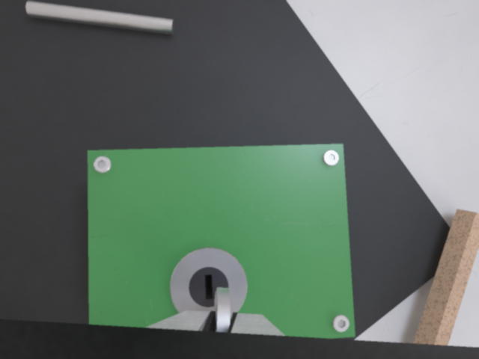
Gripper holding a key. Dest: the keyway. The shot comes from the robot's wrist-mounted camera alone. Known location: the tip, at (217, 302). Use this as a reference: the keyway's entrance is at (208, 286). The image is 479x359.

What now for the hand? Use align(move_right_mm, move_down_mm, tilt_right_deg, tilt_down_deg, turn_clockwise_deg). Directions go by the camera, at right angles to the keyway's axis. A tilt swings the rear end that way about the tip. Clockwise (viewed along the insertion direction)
align(-3.1, -5.0, -2, 3, -5)
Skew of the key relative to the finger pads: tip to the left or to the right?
left
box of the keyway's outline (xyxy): [204, 274, 212, 299]
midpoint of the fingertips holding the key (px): (224, 323)
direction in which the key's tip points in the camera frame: [-0.10, 0.13, 0.99]
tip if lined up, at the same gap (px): (208, 287)
